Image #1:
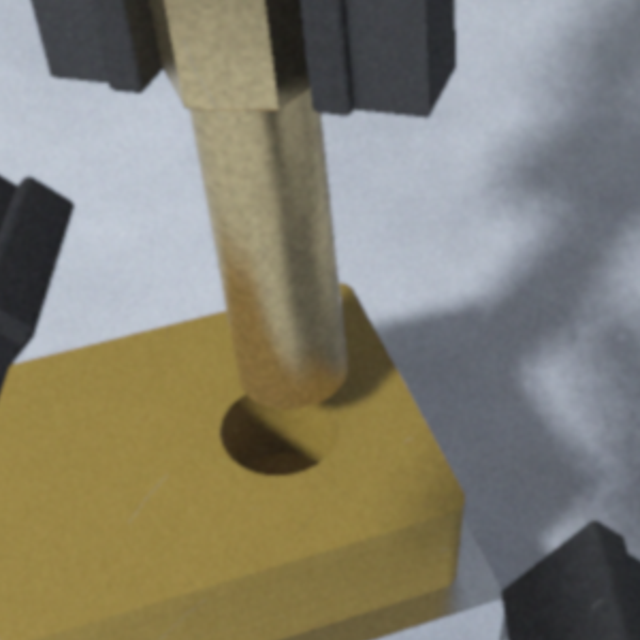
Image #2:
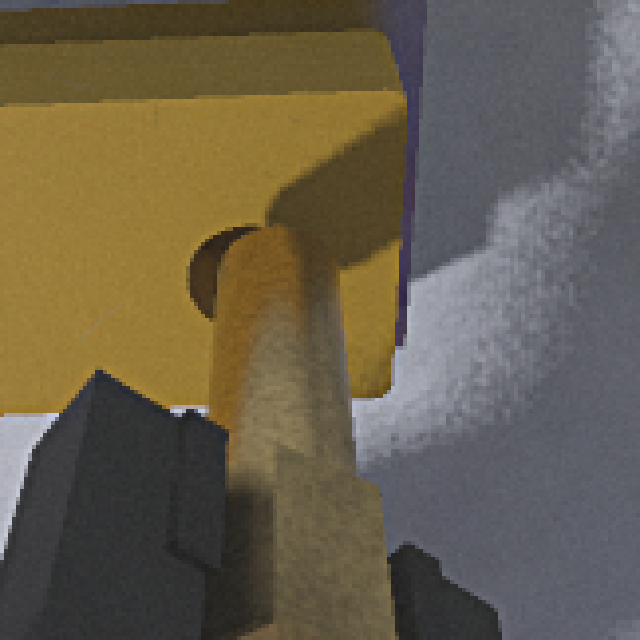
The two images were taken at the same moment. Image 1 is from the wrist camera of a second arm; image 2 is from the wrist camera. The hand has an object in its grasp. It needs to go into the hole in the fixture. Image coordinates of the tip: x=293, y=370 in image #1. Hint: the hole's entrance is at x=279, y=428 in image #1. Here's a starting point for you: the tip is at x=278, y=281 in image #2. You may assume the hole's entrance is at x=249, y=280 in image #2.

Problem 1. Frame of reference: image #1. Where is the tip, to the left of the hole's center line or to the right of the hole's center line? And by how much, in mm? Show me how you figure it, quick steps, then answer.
Tip at x=293, y=370, hole at x=279, y=428
Gap along the axis ≈ 7.2 mm
Pushed straight in, it lands at x=294, y=401
Its miss has a component of 17.0 px right
Scale that way ≈ 6.4 px/mm
Offset = 17.0 / 6.4 = 2.7 mm
=> 2.7 mm right
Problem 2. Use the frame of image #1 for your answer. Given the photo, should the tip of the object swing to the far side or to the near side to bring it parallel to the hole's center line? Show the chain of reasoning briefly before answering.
If it were straight, the object would be seen about 43° from end-on
It's seen about 48° from end-on
Its tail end leans 48 - 43 = 5° to the far side, so its tip points to the near side
=> Far side
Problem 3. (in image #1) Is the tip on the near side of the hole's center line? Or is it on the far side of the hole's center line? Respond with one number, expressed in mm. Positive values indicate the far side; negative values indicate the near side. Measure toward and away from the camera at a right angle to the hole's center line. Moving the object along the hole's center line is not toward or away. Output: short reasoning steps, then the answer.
Image #1: tip at x=293, y=370, hole at x=279, y=428
Image #2: tip at x=278, y=281, hole at x=249, y=280
Let g be the gap along the axis, d the offset away from image #1's camera, and s the offset to the right in image #1
s ≈ 2.7 mm
In image #1 it looks 8.8 mm out along the axis: 0.65 g + 0.76 d - 0.01 s = 8.8
In image #2 it looks 0.3 mm out along the axis: 0.56 g - 0.8 d + 0.22 s = 0.3
Solving: g = 7.2 mm, d = 5.4 mm
=> 5.4
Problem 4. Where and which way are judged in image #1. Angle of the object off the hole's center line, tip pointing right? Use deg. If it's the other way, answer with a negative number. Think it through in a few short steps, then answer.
Tip at x=293, y=370
50 mm back along its center line: x=251, y=82
If it were straight, that would be at x=278, y=96
The difference has a component of 26.1 px left
At about 7.95 px/mm, that's 26.1 / 7.95 = 3.3 mm
Its tail end leans asin(3.3 / 50) = 4° that way, so its tip points right
=> 4
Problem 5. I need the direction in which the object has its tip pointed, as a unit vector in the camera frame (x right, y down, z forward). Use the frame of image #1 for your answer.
[0.09, 0.76, 0.64]
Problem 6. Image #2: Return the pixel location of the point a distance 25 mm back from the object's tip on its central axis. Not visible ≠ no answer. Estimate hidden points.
x=279, y=382
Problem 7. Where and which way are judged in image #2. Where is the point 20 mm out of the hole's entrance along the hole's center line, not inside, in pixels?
x=253, y=365
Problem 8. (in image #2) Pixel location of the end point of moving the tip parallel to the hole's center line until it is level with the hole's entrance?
x=276, y=252
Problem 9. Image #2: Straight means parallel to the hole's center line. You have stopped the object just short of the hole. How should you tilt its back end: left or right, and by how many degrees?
Right, 2°
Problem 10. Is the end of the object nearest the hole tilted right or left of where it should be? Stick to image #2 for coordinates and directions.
right
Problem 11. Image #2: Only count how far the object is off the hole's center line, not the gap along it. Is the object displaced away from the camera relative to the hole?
No
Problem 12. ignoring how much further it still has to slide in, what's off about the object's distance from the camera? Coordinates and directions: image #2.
it's too close
